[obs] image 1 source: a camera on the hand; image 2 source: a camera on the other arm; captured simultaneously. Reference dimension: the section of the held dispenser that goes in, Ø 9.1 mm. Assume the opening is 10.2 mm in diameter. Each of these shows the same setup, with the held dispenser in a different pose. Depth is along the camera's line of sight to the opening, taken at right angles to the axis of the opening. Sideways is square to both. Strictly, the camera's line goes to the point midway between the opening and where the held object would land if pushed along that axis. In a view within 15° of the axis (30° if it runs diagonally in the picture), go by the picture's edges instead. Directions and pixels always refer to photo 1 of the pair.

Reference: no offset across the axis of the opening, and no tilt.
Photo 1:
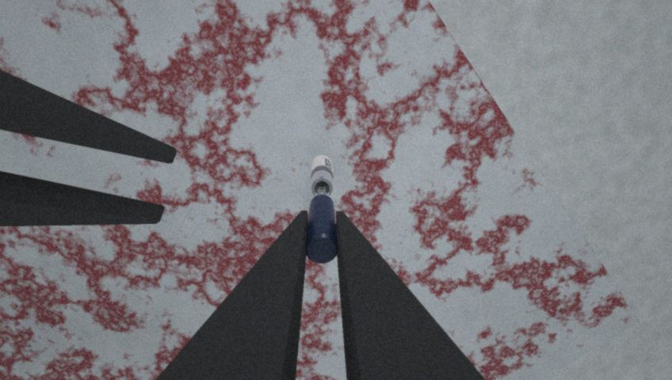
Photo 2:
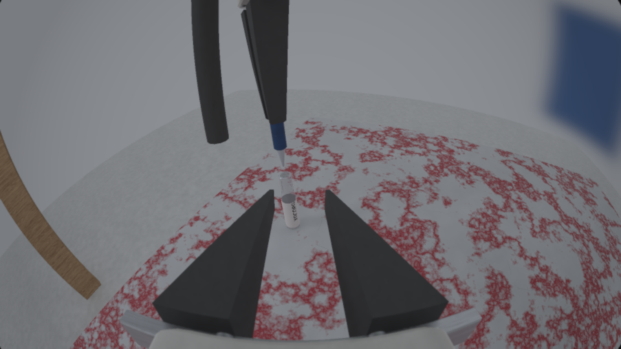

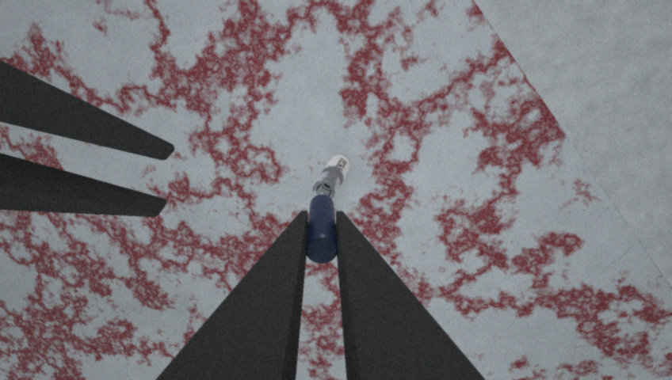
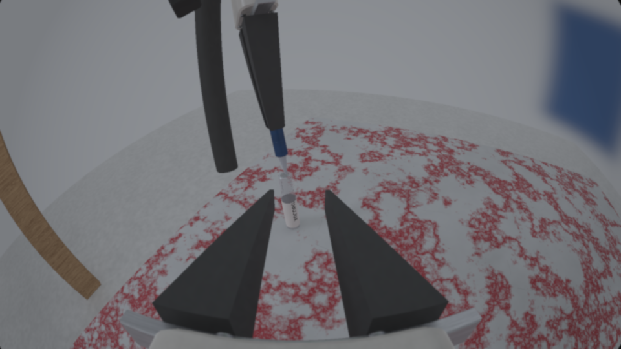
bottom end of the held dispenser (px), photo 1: [321, 193]
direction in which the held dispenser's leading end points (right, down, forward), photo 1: [-0.04, -0.29, 0.95]
